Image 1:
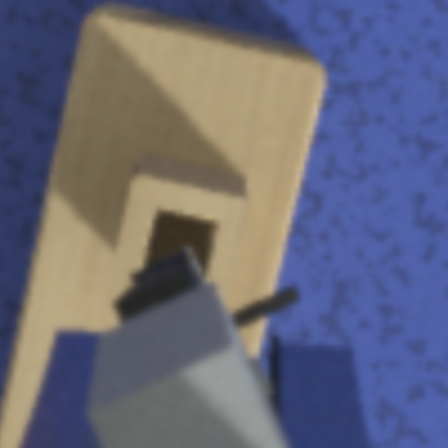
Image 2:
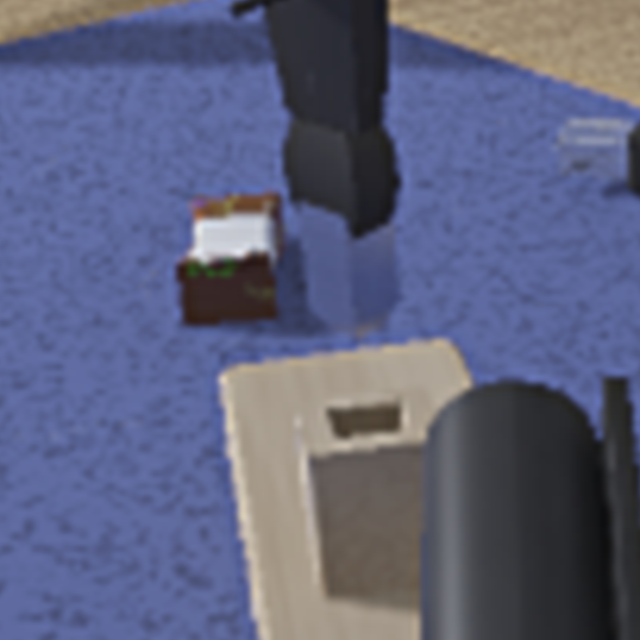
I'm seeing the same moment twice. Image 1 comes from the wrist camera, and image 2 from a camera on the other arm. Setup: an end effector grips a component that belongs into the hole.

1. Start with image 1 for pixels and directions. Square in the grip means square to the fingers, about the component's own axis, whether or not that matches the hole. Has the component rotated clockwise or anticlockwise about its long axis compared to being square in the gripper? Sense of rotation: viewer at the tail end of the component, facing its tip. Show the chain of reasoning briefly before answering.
Across its tip, its midline runs from [158, 289] to [190, 274]
Square in the fingers, that would run from [157, 280] to [192, 282]
So it's rolled about 28° anticlockwise
Answer: Anticlockwise
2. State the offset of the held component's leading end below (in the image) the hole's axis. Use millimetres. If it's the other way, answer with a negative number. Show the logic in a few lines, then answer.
Tip at [174, 281], hole at [179, 245]
Gap along the axis ≈ 10.4 mm
Pushed straight in, it lands at [175, 262]
Its miss has a component of 16.7 px toward the bottom of the picture
Scale that way ≈ 7.59 px/mm
Offset = 16.7 / 7.59 = 2.2 mm
Answer: 2.2
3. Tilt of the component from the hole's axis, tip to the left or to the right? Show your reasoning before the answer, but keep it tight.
Tip at [174, 281]
50 mm back along its center line: [186, 362]
If it were straight, that would be at [166, 412]
The difference has a component of 19.8 px to the right
At about 10.87 px/mm, that's 19.8 / 10.87 = 1.8 mm
Its tail end leans asin(1.8 / 50) = 2° that way, so its tip points to the left
Answer: Left
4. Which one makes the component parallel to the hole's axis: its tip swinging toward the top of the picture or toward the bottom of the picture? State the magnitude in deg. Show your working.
Tip at [174, 281]
50 mm back along its center line: [186, 362]
If it were straight, that would be at [166, 412]
The difference has a component of 49.4 px toward the top of the picture
At about 10.41 px/mm, that's 49.4 / 10.41 = 4.7 mm
Its tail end leans asin(4.7 / 50) = 5° that way, so its tip points toward the bottom of the picture
Answer: Up, 5°
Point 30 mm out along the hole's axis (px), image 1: [176, 305]
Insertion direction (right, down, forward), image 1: [-0.01, -0.21, 0.98]
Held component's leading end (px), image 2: [357, 326]
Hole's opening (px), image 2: [367, 419]
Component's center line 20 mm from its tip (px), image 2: [340, 162]
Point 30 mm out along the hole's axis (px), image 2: [343, 164]
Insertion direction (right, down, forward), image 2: [0.07, 0.88, 0.46]
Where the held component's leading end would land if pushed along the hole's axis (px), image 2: [365, 411]
